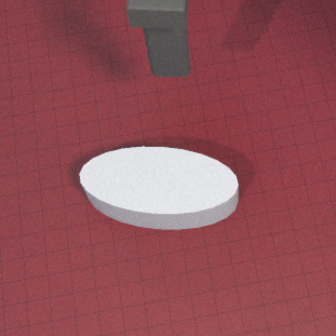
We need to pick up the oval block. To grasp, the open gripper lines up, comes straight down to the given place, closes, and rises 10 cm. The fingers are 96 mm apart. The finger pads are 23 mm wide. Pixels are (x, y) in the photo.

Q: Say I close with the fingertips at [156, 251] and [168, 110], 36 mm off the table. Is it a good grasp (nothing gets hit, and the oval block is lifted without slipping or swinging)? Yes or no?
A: No
